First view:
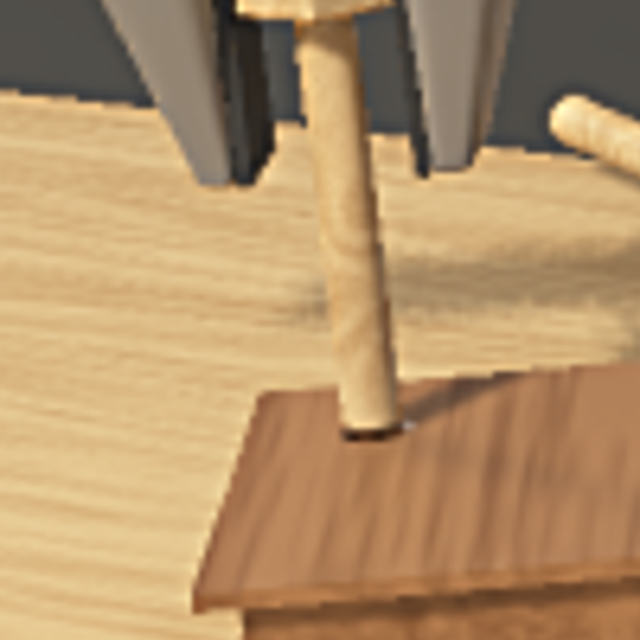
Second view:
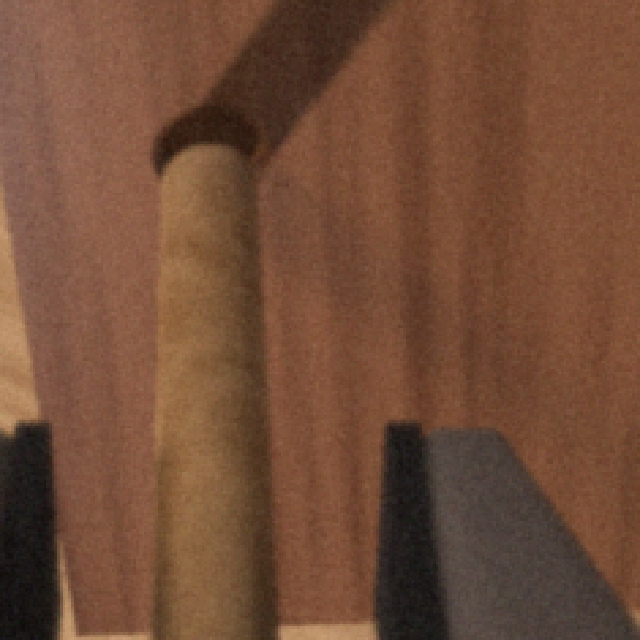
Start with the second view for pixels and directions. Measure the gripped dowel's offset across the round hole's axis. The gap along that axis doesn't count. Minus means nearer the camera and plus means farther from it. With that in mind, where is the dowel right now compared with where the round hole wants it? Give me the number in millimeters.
+0.9 mm
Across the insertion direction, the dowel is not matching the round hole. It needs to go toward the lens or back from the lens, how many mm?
Toward the lens, 0.9 mm.
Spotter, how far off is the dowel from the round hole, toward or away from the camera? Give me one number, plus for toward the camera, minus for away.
-0.9 mm
